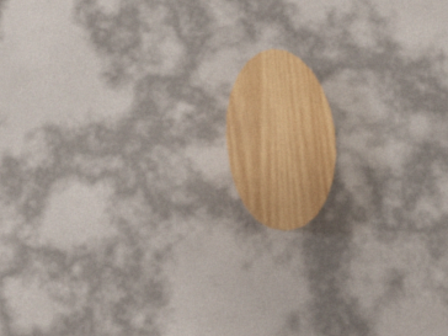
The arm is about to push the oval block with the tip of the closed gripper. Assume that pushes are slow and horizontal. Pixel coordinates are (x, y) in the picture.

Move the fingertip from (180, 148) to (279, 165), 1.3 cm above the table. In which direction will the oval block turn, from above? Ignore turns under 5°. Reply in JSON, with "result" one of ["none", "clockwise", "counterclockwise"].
{"result": "counterclockwise"}
